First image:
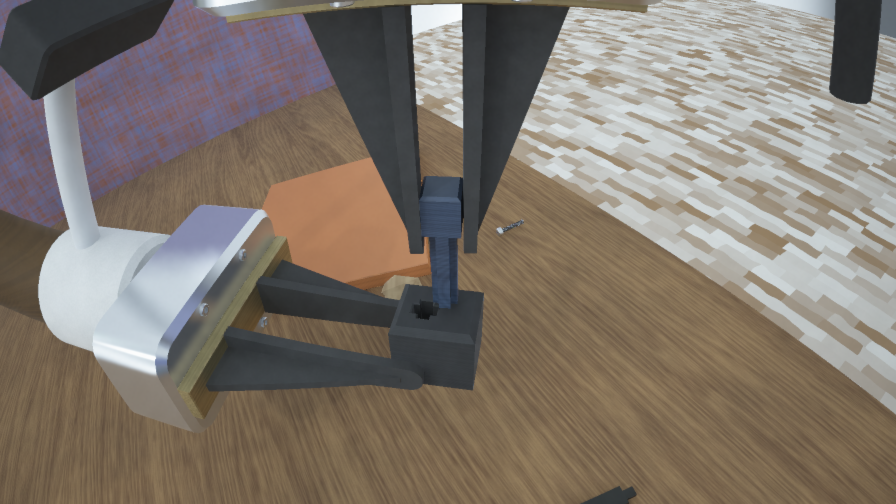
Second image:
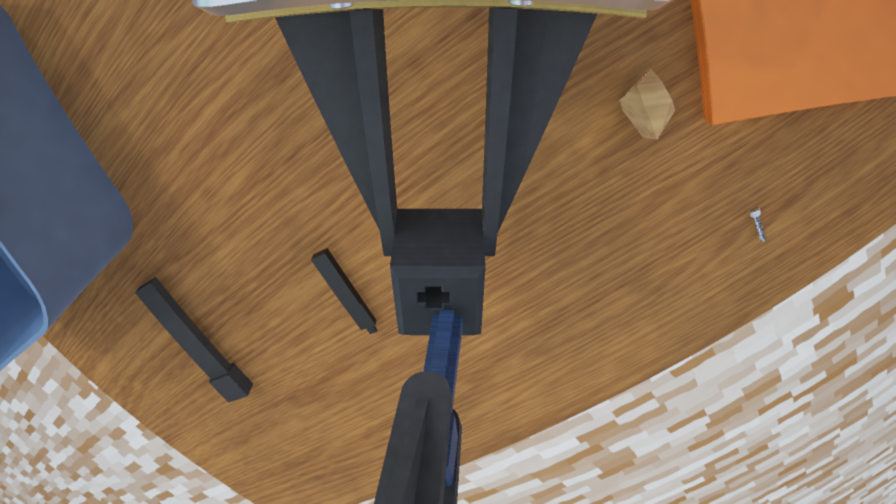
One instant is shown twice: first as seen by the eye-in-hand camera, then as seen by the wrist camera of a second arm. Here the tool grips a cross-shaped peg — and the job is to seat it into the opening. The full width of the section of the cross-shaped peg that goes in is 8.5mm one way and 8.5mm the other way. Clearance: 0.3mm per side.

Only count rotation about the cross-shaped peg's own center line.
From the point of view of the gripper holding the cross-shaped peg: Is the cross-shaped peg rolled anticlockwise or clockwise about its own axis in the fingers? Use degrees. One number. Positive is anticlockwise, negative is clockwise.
-5
